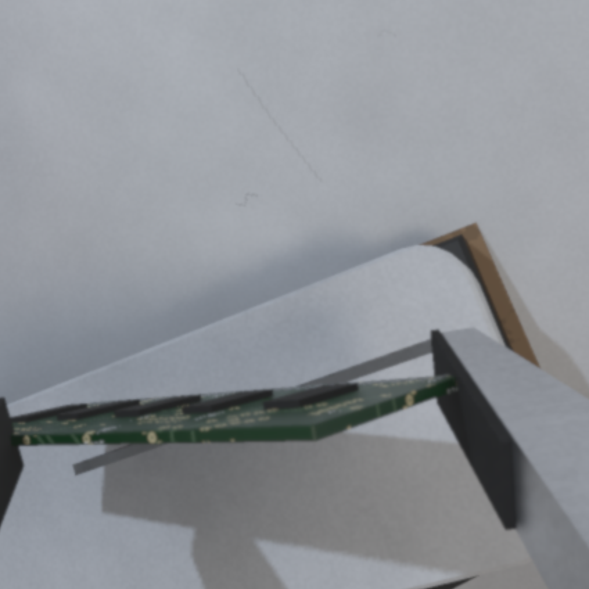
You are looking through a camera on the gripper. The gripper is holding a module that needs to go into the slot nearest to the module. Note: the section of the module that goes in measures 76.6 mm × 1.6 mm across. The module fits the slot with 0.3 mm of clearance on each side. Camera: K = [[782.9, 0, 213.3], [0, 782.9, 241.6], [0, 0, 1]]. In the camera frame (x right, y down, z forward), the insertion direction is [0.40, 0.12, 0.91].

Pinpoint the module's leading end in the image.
[243, 395]
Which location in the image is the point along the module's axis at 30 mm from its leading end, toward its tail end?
[95, 433]
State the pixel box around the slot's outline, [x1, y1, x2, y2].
[76, 334, 448, 474]
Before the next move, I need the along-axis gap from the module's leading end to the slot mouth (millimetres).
16.5 mm
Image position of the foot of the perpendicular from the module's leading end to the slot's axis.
[209, 418]
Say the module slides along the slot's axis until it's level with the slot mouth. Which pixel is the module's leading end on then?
[277, 389]
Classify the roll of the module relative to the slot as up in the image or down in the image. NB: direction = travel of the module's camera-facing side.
down
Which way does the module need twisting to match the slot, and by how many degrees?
Counterclockwise, 13°
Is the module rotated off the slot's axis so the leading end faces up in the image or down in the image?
up
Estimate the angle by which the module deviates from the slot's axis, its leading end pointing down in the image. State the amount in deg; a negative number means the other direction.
-3
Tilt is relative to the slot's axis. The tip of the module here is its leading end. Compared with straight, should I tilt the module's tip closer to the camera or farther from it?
Farther from the camera.
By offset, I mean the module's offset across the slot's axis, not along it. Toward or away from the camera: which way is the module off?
Toward the camera
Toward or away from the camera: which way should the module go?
Away from the camera
